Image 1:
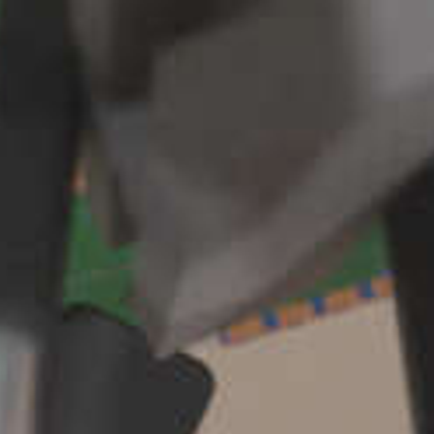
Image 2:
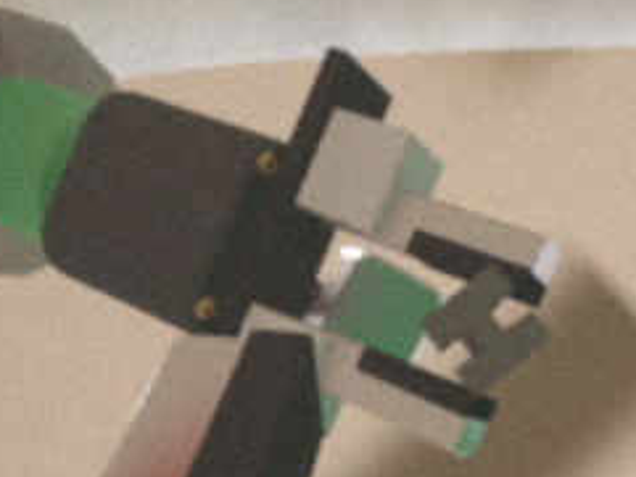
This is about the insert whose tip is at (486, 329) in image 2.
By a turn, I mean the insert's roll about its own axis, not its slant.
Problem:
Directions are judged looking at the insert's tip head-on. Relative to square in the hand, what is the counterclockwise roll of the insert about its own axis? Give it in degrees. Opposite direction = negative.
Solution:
-28
